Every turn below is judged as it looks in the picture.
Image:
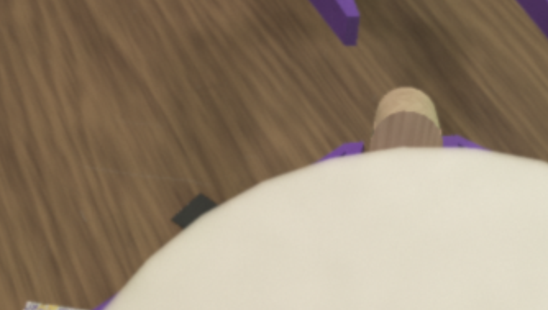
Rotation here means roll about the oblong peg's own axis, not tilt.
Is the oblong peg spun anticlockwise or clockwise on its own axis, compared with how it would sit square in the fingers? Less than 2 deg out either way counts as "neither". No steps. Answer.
clockwise
